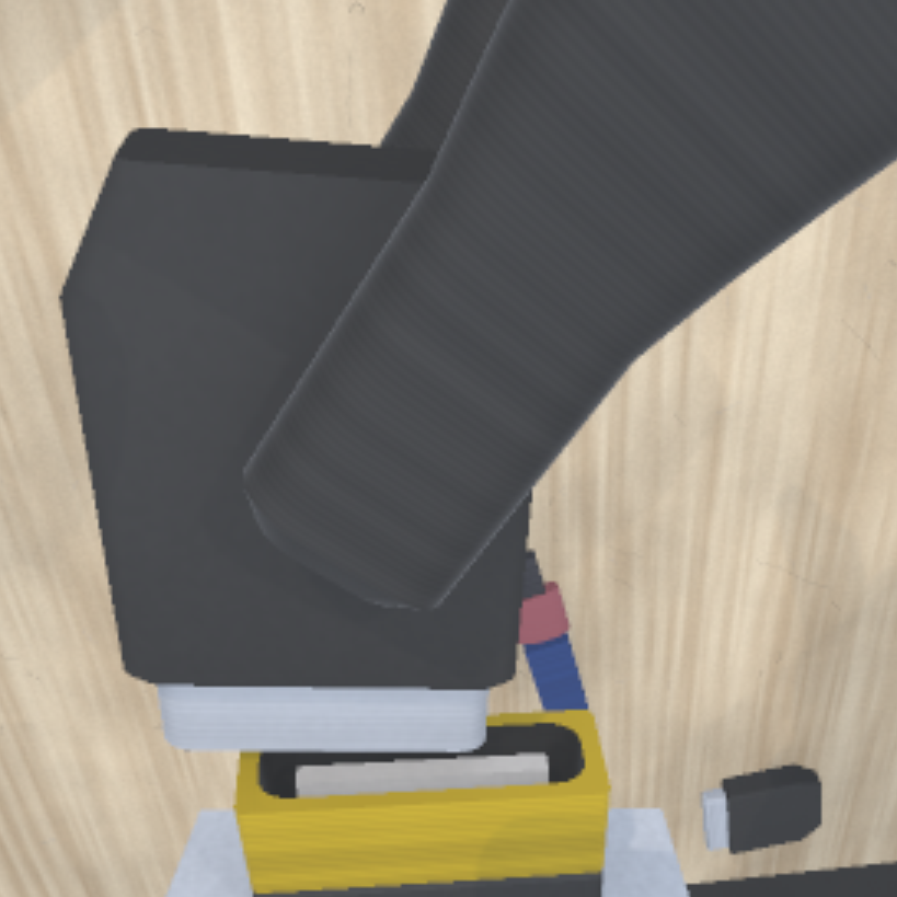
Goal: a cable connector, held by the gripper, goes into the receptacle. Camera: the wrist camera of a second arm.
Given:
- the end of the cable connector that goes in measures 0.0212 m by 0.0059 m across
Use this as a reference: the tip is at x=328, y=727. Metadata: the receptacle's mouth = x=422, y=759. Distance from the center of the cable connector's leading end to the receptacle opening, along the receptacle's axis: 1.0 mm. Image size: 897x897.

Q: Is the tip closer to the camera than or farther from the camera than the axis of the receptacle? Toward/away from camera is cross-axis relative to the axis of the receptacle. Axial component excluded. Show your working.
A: Tip at x=328, y=727, receptacle at x=422, y=759
Gap along the axis ≈ 1.0 mm
Pushed straight in, it lands at x=329, y=738
Its miss has a component of 27.7 px farther from the camera
Scale that way ≈ 9.28 px/mm
Offset = 27.7 / 9.28 = 3.0 mm
Final answer: farther
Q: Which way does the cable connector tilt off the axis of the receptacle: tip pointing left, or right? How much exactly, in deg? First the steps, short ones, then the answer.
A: Tip at x=328, y=727
30 mm back along its center line: x=311, y=240
If it were straight, that would be at x=264, y=246
The difference has a component of 46.3 px right
At about 20.28 px/mm, that's 46.3 / 20.28 = 2.3 mm
Its back end leans asin(2.3 / 30) = 4° that way, so its tip points left
Final answer: left, 4°
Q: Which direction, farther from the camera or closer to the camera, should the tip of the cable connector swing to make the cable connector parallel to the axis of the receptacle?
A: farther
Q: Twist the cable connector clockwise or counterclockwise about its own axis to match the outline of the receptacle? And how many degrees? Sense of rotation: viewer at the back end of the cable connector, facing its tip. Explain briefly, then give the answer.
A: Across its tip, its midline runs from x=166, y=726 to x=484, y=729
Matched to the receptacle, that would run from x=166, y=726 to x=484, y=729
So it's rolled about 0°
Final answer: 0°
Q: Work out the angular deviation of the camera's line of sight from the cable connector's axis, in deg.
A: 54°
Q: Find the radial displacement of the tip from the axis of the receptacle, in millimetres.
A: 6.8 mm
